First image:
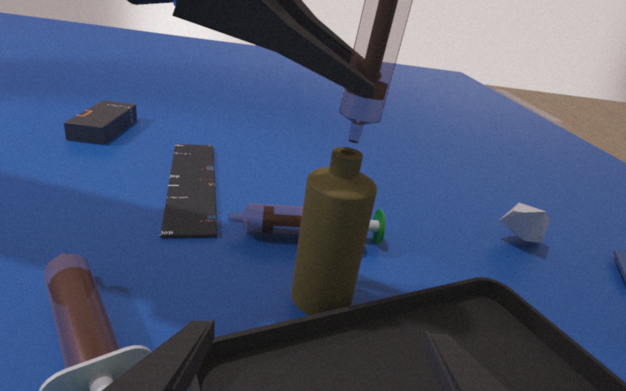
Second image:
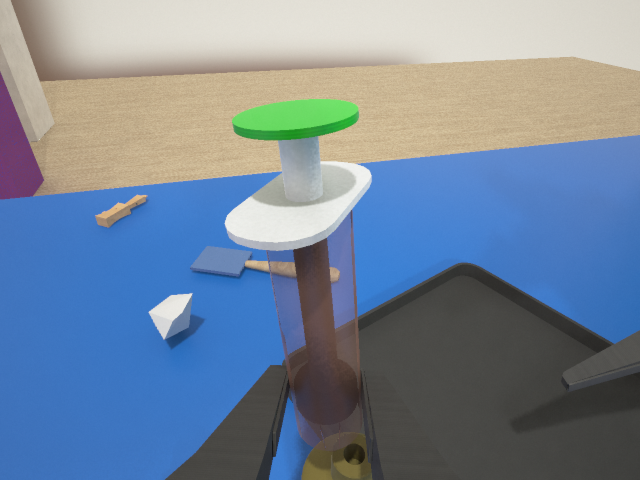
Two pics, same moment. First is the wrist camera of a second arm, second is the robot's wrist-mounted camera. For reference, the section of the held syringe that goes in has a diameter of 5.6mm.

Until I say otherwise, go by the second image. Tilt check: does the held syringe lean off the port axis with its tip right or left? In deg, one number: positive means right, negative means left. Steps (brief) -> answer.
Tip at x=332, y=444
50 mm back along its center line: x=317, y=307
If it were straight, that would be at x=337, y=315
The difference has a component of 21.1 px left
At about 4.55 px/mm, that's 21.1 / 4.55 = 4.6 mm
Its back end leans asin(4.6 / 50) = 5° that way, so its tip points right
So: 5
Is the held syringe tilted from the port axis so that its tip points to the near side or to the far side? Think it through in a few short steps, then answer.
If it were straight, the held syringe would be seen about 30° from end-on
It's seen about 33° from end-on
Its back end leans 33 - 30 = 3° to the far side, so its tip points to the near side
So: near side
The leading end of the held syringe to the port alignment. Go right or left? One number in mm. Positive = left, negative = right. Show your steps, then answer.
Tip at x=332, y=444, port at x=354, y=454
Gap along the axis ≈ 3.0 mm
Pushed straight in, it lands at x=332, y=450
Its miss has a component of 22.5 px left
Scale that way ≈ 3.5 px/mm
Offset = 22.5 / 3.5 = 6.4 mm
So: -6.4
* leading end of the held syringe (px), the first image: x=353, y=141
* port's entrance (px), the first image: x=347, y=152
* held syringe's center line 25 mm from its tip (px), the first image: x=367, y=83
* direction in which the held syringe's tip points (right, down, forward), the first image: [-0.20, 0.90, 0.38]
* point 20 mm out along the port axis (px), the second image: x=358, y=412
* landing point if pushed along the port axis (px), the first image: x=352, y=147
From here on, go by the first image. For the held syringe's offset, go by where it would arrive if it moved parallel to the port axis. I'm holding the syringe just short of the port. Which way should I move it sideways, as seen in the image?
Left.
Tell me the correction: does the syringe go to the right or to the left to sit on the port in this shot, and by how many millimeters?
To the left, 1.4 millimeters
